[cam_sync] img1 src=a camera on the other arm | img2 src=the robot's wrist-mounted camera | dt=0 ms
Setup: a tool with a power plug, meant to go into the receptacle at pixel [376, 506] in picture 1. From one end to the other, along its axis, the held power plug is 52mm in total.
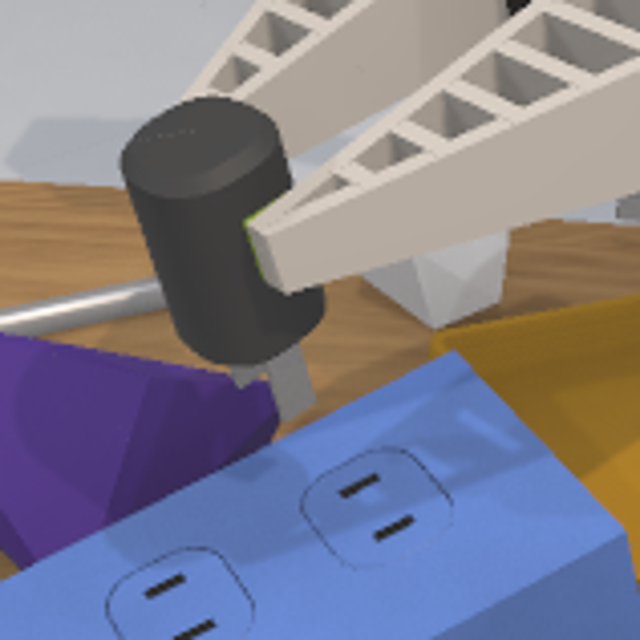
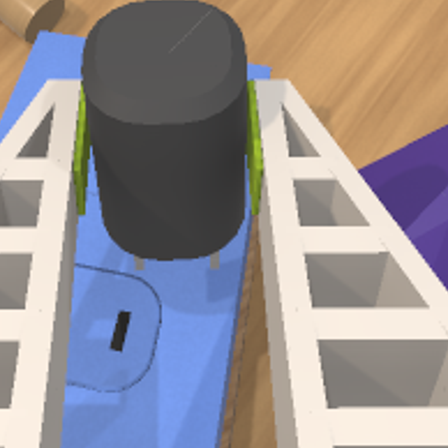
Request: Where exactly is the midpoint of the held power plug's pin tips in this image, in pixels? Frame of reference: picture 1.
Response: (276, 395)
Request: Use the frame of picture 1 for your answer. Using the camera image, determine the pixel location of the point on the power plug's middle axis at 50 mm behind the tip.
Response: (198, 147)
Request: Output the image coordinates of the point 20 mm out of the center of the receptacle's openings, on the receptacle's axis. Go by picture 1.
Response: (347, 416)
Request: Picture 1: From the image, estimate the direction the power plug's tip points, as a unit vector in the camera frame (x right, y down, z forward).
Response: [0.25, 0.74, 0.62]
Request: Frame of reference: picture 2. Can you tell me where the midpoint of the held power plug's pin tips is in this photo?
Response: (177, 253)
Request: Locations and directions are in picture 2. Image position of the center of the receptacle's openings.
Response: (86, 323)
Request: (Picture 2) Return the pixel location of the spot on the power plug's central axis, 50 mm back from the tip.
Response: (164, 56)
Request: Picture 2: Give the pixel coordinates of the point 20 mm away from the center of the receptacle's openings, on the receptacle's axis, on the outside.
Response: (80, 262)
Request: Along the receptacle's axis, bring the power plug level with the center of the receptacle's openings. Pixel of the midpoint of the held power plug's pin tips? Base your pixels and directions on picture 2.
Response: (176, 307)
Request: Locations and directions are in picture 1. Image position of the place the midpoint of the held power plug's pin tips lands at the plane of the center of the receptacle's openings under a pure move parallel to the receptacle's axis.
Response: (303, 473)
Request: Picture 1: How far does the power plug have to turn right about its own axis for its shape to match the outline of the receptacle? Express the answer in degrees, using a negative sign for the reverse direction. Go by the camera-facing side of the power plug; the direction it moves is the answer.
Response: -12
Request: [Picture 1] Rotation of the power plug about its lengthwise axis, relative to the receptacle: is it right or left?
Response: Right
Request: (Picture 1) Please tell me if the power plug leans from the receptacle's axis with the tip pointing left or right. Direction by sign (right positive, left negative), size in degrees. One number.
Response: -1
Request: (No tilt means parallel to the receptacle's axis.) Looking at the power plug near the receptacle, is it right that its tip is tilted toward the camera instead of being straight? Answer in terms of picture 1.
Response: No
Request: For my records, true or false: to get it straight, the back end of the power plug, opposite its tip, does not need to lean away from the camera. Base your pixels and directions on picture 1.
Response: False
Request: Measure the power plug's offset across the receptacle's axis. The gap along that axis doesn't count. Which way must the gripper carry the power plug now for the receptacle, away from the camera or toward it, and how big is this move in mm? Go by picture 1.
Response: Toward the camera, 14 mm.
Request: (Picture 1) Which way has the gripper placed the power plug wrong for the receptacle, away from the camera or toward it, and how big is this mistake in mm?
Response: Away from the camera, 14 mm.
